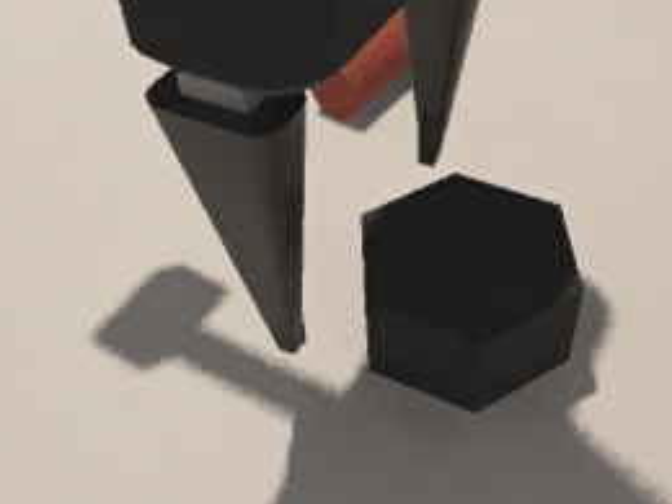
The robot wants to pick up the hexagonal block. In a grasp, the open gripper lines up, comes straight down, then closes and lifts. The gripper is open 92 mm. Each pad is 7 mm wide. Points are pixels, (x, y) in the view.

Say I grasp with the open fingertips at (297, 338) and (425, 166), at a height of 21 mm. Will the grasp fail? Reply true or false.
true
